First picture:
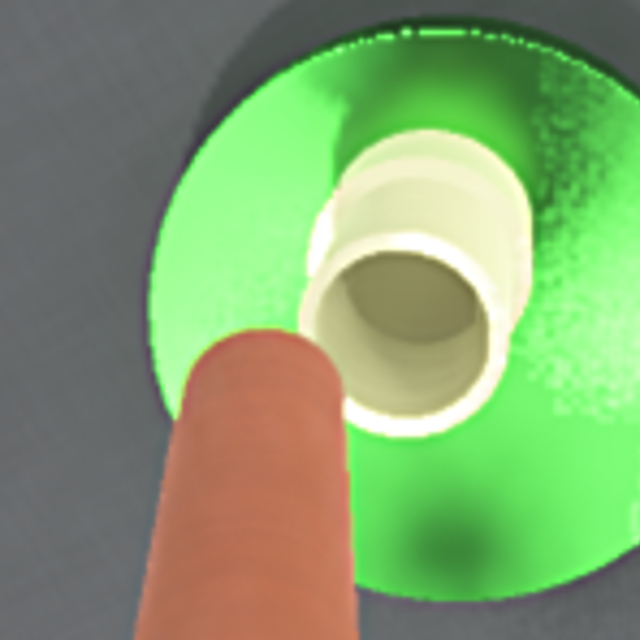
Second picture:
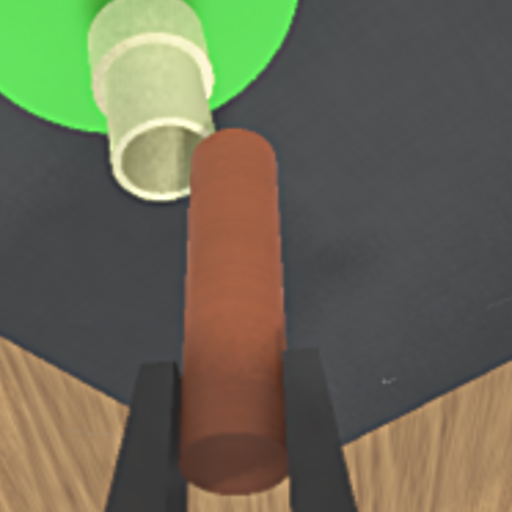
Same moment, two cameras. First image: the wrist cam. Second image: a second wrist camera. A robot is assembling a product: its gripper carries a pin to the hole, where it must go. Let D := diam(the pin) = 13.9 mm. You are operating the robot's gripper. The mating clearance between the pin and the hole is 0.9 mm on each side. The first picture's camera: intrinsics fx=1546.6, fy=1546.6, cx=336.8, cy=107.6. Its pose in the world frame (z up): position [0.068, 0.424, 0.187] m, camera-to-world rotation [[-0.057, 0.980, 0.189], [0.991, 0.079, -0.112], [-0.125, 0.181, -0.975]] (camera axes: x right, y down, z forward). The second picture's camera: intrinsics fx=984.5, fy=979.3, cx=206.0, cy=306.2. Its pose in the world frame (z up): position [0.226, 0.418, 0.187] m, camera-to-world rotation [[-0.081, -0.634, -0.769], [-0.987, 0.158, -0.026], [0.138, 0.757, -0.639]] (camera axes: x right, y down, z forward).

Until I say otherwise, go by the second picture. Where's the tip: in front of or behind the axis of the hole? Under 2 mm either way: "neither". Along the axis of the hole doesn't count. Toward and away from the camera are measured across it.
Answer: In front
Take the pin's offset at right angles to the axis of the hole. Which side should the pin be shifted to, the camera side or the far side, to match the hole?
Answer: The far side, 4 mm.
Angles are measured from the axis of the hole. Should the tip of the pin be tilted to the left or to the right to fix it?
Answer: The tip should be tilted to the left.
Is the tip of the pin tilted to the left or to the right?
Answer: The tip is tilted to the right.
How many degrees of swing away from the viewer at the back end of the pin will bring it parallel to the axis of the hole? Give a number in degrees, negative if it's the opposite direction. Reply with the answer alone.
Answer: 4
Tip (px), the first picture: (262, 402)
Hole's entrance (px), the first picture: (402, 335)
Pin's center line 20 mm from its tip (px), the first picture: (254, 527)
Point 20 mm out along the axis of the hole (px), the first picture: (379, 422)
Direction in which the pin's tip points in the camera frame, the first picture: [-0.02, -0.26, 0.97]
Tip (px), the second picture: (233, 163)
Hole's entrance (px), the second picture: (166, 160)
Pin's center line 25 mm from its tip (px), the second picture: (234, 269)
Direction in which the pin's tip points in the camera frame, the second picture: [0.01, -0.73, 0.69]
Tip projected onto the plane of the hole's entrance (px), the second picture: (226, 131)
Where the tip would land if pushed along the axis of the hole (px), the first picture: (277, 369)
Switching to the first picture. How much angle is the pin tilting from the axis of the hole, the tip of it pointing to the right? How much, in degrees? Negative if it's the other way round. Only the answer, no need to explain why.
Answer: -9
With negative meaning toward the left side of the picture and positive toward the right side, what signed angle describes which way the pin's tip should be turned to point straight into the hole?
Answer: +9°
